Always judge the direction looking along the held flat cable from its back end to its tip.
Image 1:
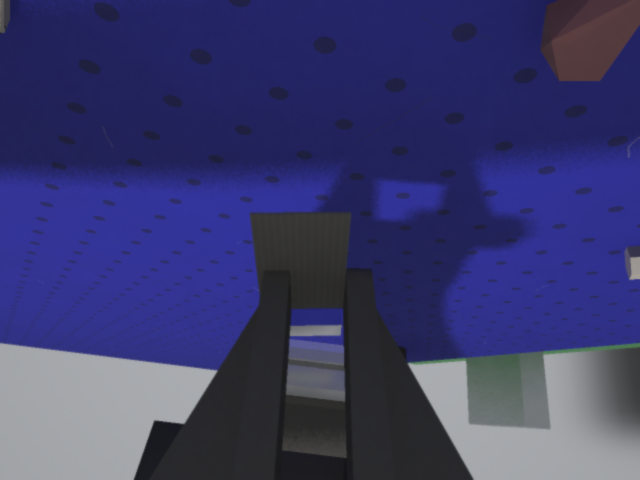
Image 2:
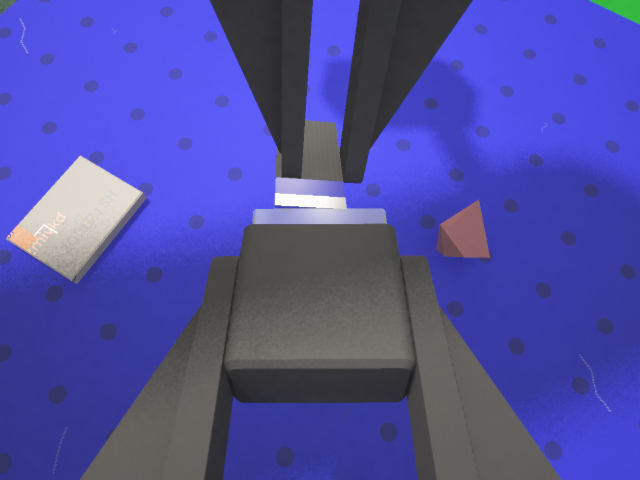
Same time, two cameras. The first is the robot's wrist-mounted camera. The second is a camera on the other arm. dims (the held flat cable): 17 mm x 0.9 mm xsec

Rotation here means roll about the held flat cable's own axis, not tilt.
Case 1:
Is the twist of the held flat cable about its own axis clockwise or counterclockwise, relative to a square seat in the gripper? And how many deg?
2 degrees counterclockwise

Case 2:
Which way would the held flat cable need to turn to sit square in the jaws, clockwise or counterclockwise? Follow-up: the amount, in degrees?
2 degrees clockwise
